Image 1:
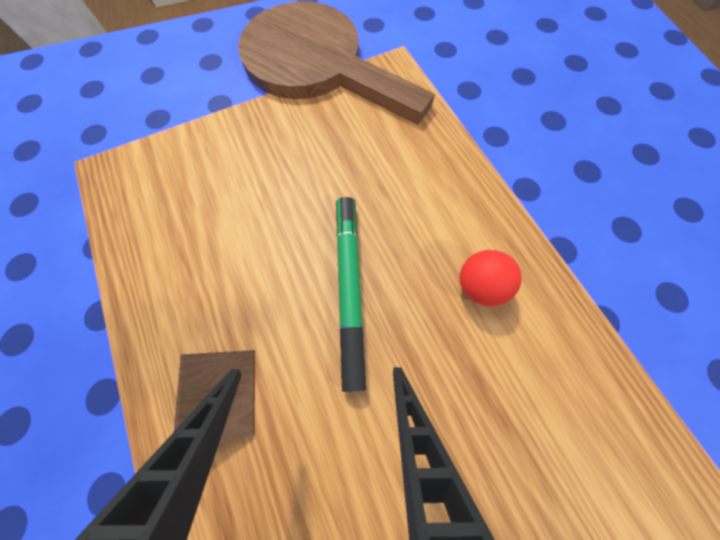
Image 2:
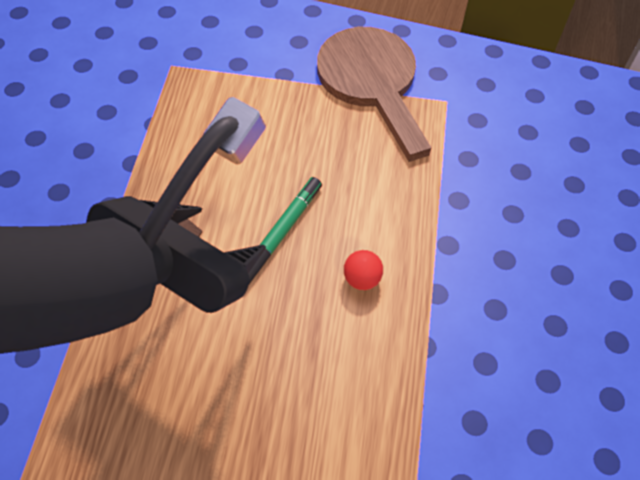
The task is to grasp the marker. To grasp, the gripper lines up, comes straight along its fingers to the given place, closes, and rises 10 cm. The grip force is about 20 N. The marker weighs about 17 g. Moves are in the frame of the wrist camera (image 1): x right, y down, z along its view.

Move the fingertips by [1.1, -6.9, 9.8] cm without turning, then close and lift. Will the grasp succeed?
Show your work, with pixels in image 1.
Open fingertips: [305, 240] and [392, 239]
Their height above the table: 0.3 cm
Way in: clear.
The fingers overlap it by 2.2 cm from their tips.
Width at the pads: 1.5 cm
Once gripped, the pads press on it head-on.
Weight: about 17 g
Center of mass: [349, 287]
The pads can hold that.
Answer: Yes.

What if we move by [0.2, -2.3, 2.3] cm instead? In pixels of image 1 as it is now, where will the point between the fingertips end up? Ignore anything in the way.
[326, 312]

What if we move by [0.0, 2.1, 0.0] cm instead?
[316, 417]

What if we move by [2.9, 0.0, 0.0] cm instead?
[380, 371]

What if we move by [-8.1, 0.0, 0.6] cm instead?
[145, 366]
